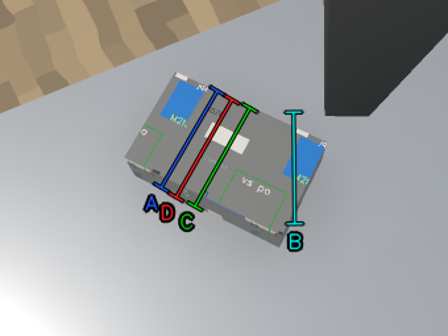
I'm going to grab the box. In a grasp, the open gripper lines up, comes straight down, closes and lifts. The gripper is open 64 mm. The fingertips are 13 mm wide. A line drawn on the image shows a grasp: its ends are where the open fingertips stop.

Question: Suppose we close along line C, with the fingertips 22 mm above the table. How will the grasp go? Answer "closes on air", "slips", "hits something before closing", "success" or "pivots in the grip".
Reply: success
